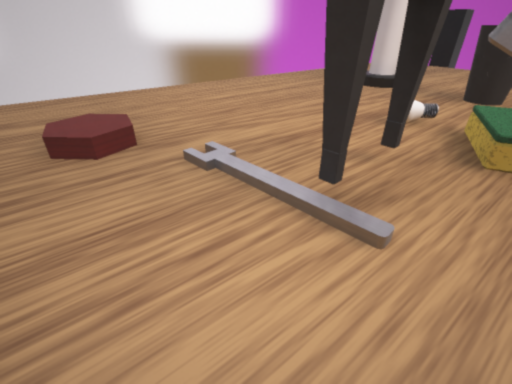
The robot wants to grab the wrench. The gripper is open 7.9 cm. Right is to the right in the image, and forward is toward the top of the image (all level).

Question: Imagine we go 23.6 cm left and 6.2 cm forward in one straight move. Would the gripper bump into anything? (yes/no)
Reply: yes
